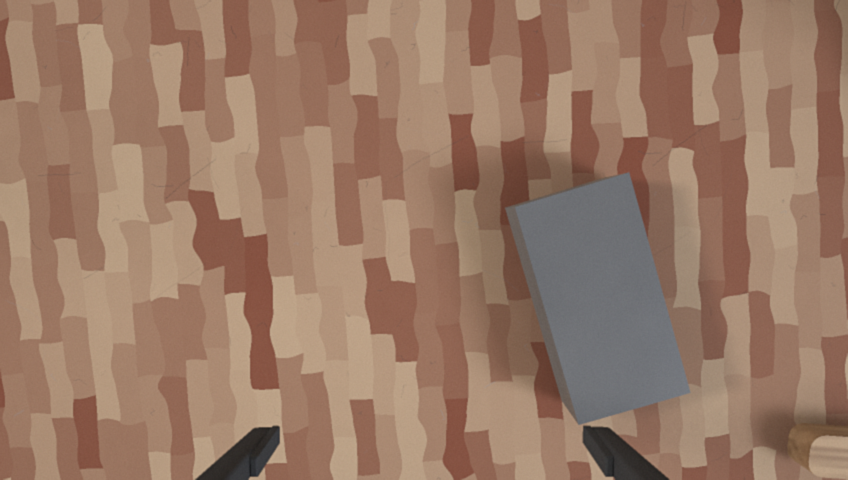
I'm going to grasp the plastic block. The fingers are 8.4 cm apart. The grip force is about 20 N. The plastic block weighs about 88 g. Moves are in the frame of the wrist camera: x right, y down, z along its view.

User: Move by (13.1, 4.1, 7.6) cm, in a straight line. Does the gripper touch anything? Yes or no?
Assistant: Yes

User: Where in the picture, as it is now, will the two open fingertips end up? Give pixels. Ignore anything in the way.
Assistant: (631, 457) and (825, 457)

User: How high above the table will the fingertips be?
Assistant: 0.4 cm
